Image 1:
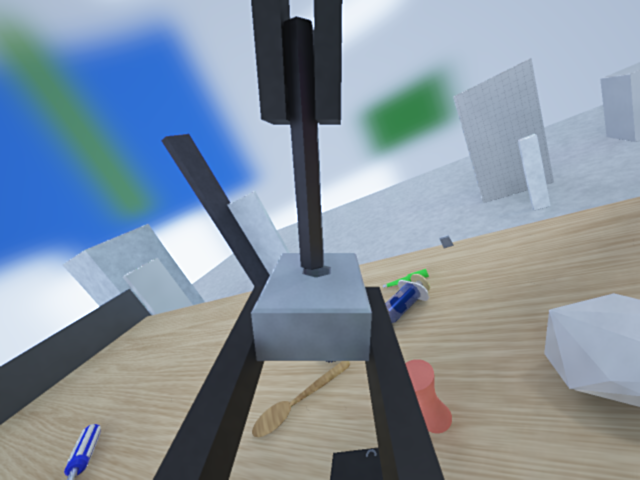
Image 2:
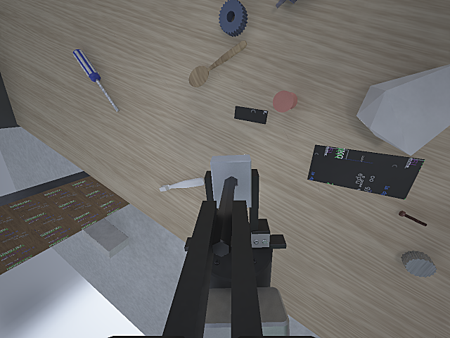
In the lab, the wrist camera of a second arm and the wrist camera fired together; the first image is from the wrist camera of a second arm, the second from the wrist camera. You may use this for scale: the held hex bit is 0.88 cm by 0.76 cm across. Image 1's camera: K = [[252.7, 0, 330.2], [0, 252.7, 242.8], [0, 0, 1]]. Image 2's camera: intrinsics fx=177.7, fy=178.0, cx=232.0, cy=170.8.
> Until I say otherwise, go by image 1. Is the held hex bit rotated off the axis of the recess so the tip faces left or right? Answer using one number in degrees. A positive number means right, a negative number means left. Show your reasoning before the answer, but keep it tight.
Tip at [312, 265]
50 mm back along its center line: [303, 101]
If it were straight, that would be at [308, 100]
The difference has a component of 5.8 px left
At about 3.58 px/mm, that's 5.8 / 3.58 = 1.6 mm
Its rear end leans asin(1.6 / 50) = 2° that way, so its tip points right
So: 2

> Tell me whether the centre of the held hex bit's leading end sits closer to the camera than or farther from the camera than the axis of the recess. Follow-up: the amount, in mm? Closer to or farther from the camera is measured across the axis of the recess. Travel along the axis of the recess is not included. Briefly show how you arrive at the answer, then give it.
Image 1: tip at [312, 265], recess at [316, 270]
Image 2: tip at [229, 182], recess at [231, 182]
Let g be the gap along the axis, d the offset away from image 1's camera, and s the offset to the right in image 1
s ≈ -1.4 mm
In image 1 it looks 1.7 mm out along the axis: 0.91 g + 0.42 d = 1.7
In image 2 it looks -0.3 mm out along the axis: 0.42 g - 0.9 d - 0.12 s = -0.3
Solving: g = 1.3 mm, d = 1.1 mm
So: 1.1 mm farther

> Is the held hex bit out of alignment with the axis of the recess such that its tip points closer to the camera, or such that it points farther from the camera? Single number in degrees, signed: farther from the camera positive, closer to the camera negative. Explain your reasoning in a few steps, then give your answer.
If it were straight, the held hex bit would be seen about 66° from end-on
It's seen about 68° from end-on
Its rear end leans 68 - 66 = 2° farther from the camera, so its tip points closer to the camera
So: -2

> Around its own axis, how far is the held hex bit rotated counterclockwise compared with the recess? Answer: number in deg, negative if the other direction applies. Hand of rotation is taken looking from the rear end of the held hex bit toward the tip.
-2
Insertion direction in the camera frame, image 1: [0.00, 0.95, 0.32]
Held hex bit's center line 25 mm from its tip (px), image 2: [227, 197]
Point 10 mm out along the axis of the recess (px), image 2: [231, 188]
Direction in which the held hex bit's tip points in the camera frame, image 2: [0.04, -0.34, 0.94]
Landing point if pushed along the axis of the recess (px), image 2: [229, 181]
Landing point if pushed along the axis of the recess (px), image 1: [312, 269]
